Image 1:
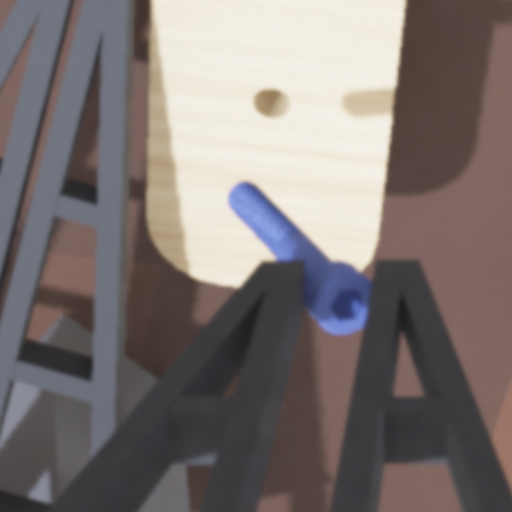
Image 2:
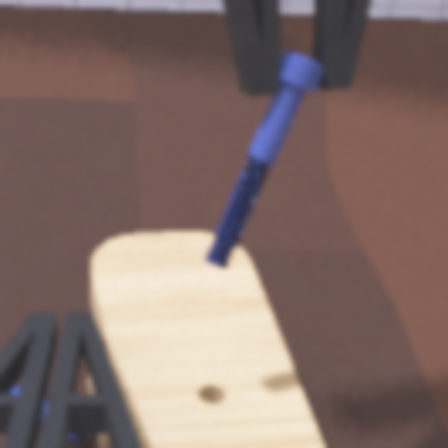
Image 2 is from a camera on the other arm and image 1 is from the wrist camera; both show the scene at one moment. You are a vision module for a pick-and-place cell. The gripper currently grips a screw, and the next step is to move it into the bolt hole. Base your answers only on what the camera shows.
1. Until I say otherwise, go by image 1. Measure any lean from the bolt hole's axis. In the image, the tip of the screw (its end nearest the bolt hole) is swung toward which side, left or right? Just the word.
left
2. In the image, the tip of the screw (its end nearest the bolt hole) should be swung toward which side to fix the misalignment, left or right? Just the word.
right
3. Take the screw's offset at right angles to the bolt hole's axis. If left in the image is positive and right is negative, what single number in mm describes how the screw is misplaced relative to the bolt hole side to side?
+1 mm
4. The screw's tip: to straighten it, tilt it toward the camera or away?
Toward, by 23°.
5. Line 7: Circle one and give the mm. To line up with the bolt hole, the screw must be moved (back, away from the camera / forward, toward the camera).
Back, away from the camera, 3 mm
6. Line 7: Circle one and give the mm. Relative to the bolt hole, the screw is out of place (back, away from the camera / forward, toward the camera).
Forward, toward the camera, 3 mm
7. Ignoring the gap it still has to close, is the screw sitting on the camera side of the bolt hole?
Yes
